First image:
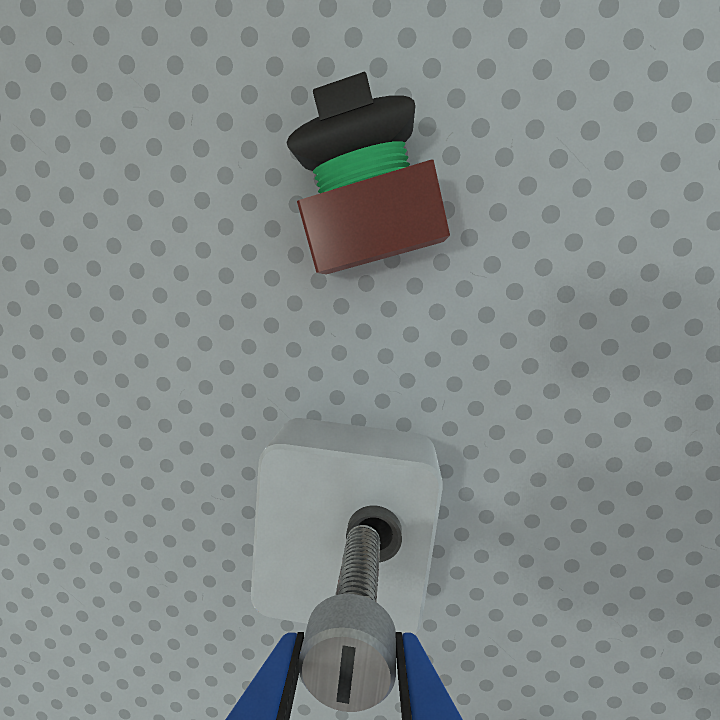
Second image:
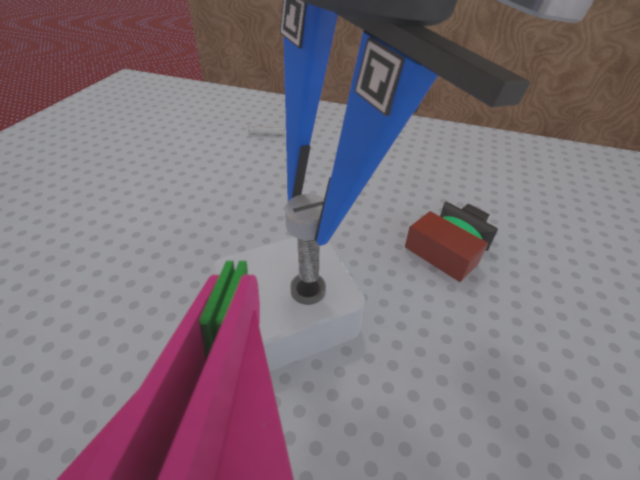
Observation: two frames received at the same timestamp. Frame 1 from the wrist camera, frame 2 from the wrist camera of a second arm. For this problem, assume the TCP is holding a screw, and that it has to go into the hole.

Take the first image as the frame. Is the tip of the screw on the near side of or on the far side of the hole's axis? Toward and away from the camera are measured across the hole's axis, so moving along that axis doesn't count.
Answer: near side

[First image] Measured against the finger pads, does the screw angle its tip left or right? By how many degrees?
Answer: 4 degrees right

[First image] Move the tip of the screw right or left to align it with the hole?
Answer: right

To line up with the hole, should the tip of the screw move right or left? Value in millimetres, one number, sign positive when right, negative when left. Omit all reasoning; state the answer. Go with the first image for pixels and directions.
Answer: 3.5
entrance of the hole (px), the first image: (373, 537)
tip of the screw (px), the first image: (363, 539)
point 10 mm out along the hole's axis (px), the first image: (372, 556)
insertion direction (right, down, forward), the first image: [0.09, -0.18, 0.98]
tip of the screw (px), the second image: (308, 274)
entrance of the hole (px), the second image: (308, 285)
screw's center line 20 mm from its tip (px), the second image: (308, 250)
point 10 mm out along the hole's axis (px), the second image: (308, 274)
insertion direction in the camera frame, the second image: [-0.02, 0.72, 0.69]
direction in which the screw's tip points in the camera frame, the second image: [-0.02, 0.72, 0.69]
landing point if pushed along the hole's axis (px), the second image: (308, 280)
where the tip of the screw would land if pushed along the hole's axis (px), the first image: (364, 531)
